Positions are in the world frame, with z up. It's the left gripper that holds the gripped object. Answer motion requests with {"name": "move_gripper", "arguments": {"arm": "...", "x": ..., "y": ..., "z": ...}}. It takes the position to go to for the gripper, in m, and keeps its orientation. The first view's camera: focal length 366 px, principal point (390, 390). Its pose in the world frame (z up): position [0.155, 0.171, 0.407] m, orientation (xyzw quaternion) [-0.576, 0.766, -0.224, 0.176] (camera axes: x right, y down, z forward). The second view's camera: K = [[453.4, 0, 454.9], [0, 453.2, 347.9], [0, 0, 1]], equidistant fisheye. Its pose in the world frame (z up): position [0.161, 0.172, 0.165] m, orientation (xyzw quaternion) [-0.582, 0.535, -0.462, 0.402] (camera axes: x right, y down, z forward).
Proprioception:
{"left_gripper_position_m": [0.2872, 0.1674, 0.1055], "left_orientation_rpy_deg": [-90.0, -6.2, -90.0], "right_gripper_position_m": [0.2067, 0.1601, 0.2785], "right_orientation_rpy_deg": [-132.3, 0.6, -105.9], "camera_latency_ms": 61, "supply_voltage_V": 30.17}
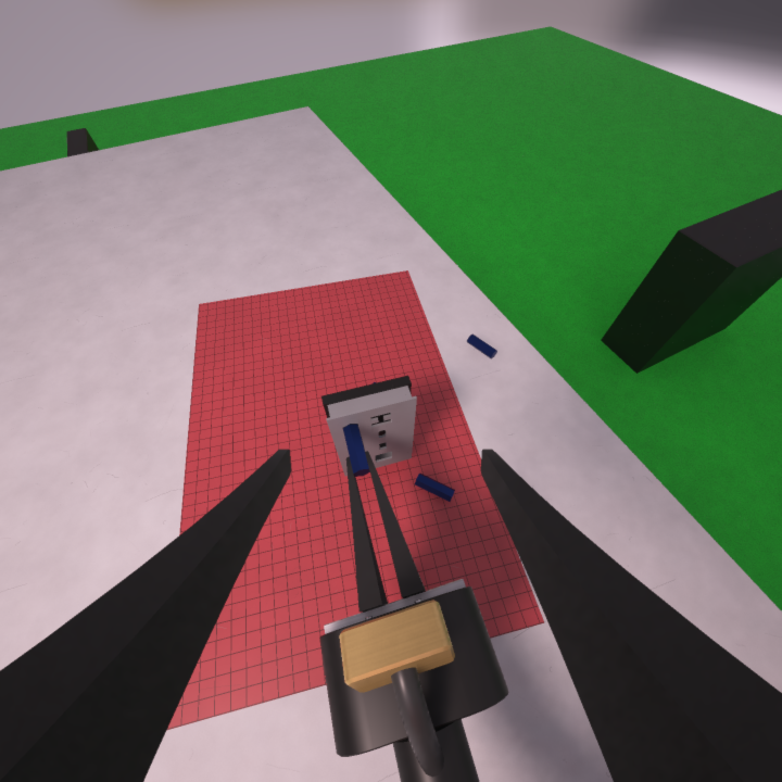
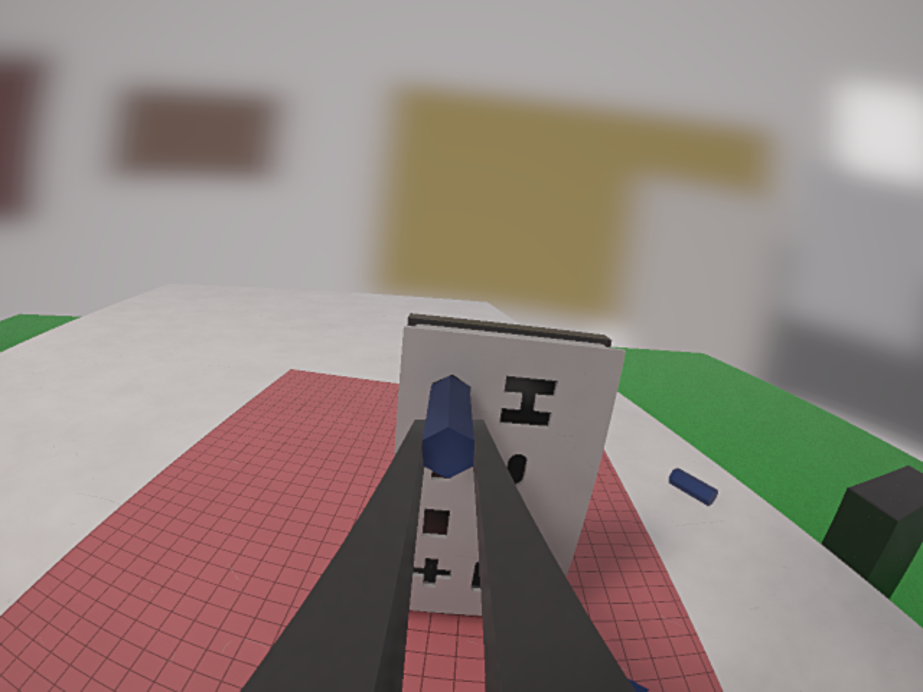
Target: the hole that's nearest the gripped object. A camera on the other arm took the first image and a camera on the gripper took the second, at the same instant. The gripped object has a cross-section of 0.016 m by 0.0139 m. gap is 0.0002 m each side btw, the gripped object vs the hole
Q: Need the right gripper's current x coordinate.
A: 0.2067 m

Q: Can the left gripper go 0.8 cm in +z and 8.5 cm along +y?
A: {"name": "move_gripper", "arguments": {"arm": "left", "x": 0.2872, "y": 0.2524, "z": 0.1135}}
